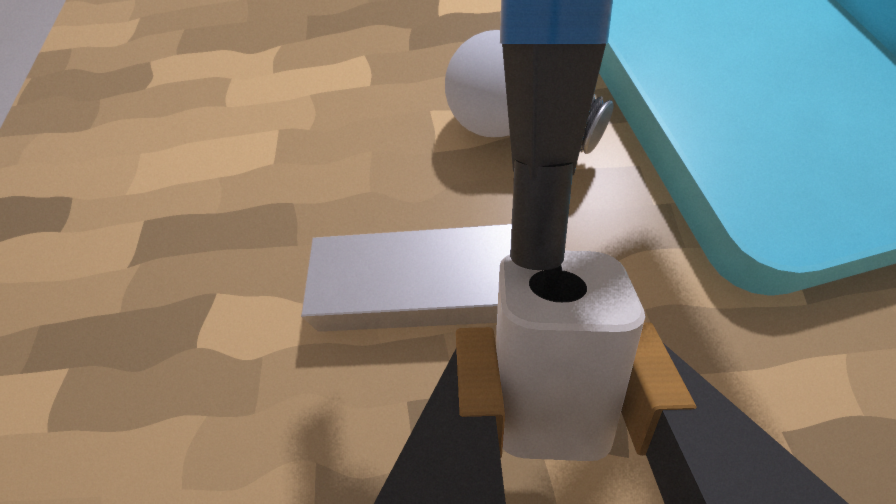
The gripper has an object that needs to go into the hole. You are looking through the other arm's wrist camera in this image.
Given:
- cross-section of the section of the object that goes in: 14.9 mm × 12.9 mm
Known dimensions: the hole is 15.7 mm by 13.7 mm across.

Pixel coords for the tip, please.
[536, 258]

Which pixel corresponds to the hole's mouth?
[557, 285]

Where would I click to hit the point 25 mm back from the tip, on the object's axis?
[544, 155]

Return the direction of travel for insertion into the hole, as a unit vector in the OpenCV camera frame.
[0.01, 0.85, 0.52]

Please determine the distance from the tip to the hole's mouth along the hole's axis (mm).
5

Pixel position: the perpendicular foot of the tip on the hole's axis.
[559, 268]

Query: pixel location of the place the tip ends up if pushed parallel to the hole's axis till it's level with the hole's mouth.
[535, 275]

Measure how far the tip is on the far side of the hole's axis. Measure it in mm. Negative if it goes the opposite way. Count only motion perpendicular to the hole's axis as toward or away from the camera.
+3

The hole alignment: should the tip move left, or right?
Right

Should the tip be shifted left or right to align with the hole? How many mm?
6 mm right

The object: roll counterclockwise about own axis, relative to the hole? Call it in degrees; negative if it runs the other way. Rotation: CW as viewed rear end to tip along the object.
+27

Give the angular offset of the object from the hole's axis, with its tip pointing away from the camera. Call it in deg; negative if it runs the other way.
-7

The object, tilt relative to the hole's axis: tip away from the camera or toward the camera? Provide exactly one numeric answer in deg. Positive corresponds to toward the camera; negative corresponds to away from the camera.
+7
